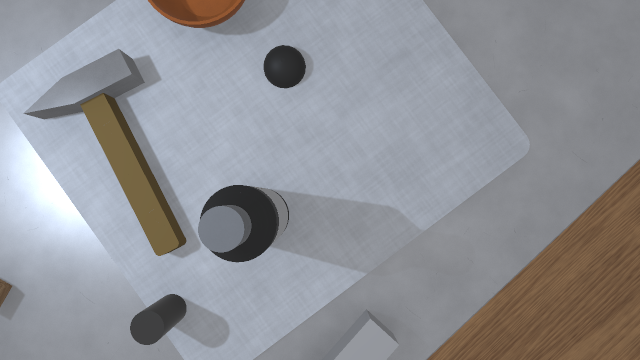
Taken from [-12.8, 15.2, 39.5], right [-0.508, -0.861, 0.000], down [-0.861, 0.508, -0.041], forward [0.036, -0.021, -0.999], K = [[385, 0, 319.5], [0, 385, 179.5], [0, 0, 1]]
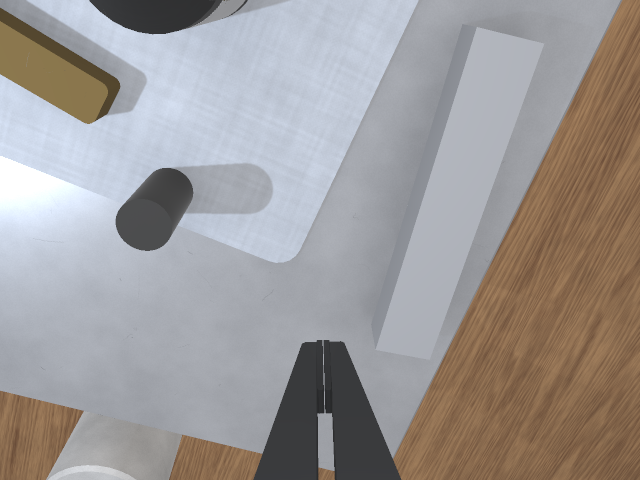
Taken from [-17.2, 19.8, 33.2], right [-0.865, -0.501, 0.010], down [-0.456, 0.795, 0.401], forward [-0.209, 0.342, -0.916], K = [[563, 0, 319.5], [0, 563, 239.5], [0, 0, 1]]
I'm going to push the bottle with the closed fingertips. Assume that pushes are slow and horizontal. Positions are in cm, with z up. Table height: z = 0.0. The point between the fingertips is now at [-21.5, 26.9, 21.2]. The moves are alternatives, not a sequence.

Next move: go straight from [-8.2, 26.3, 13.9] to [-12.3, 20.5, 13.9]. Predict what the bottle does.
It starts to tip over.

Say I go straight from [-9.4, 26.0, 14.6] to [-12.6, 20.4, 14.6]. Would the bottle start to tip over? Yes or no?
Yes
